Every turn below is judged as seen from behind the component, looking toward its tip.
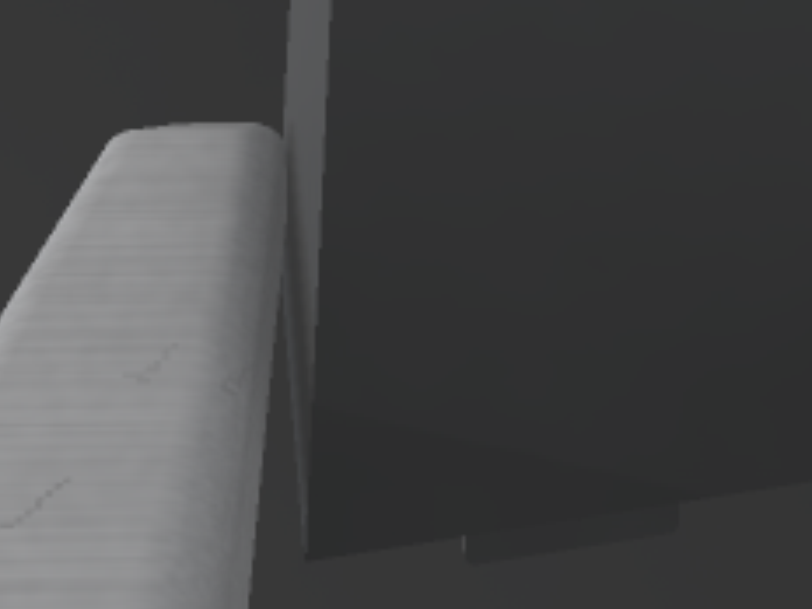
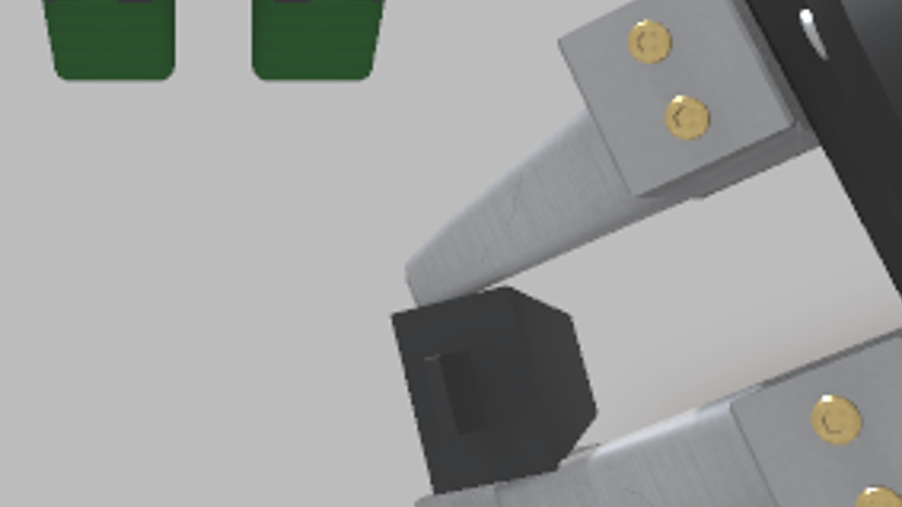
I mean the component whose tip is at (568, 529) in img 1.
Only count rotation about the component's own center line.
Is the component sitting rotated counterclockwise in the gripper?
Yes

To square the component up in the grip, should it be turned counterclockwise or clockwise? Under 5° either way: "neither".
Clockwise
